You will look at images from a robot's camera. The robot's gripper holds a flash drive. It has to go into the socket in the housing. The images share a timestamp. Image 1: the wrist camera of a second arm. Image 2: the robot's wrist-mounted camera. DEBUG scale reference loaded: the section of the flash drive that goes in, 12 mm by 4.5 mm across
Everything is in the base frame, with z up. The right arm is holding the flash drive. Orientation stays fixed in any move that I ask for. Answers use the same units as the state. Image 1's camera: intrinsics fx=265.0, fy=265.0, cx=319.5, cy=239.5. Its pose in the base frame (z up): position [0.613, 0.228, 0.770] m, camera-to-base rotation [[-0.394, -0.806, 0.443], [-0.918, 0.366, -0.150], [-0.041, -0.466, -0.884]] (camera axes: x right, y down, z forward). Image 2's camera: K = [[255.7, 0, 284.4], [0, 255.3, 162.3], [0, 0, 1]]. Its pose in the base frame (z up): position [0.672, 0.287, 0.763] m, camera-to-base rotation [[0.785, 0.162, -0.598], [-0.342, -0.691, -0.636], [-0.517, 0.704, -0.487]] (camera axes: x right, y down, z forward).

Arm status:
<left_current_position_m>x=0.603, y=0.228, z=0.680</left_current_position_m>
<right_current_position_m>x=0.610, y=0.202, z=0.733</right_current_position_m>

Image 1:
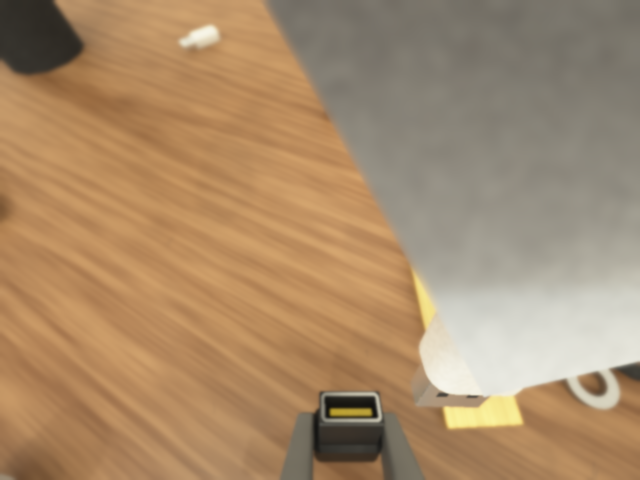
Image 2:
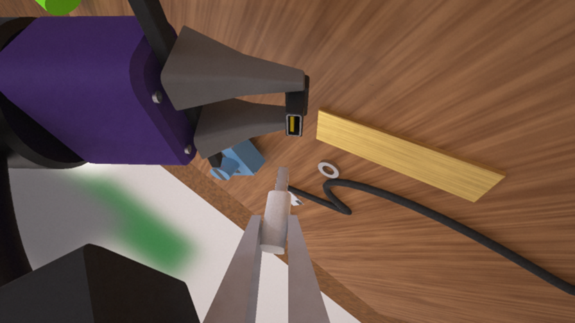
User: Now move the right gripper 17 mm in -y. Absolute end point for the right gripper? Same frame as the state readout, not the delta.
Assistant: x=0.610, y=0.185, z=0.733

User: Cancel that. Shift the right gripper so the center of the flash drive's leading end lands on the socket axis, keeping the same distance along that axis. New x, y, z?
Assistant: x=0.619, y=0.216, z=0.732
